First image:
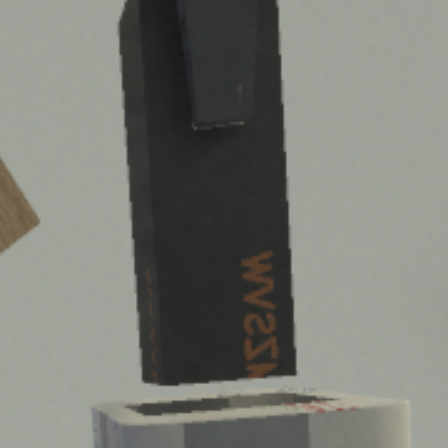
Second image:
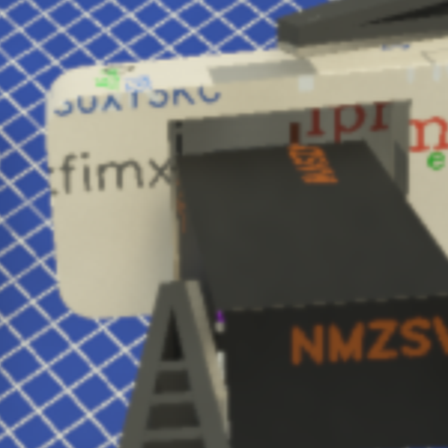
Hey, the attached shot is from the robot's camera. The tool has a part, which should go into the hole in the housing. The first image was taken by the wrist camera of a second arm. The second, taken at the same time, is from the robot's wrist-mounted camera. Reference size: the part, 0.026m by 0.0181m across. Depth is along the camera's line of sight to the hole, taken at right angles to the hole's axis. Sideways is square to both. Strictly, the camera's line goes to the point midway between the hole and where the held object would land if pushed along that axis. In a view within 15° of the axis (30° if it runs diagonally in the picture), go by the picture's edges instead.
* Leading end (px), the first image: [213, 379]
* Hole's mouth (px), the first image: [221, 402]
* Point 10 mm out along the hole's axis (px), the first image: [217, 333]
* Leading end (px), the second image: [269, 208]
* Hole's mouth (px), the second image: [288, 196]
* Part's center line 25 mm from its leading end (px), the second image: [297, 275]
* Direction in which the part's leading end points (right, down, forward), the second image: [0.06, -0.43, 0.90]
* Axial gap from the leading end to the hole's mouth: 3.4 mm
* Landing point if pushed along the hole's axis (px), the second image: [265, 201]
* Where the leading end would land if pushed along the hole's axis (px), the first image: [214, 402]

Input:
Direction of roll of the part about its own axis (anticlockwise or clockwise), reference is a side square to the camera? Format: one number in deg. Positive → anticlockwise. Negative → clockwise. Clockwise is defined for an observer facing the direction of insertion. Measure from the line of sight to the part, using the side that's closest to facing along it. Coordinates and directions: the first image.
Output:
10

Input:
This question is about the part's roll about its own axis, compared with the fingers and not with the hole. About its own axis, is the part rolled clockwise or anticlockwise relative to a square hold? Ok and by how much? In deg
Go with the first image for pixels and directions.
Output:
0 degrees

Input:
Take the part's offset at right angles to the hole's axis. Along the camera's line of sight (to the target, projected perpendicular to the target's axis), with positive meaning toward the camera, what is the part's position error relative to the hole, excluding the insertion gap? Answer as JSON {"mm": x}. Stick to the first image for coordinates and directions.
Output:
{"mm": -3.1}
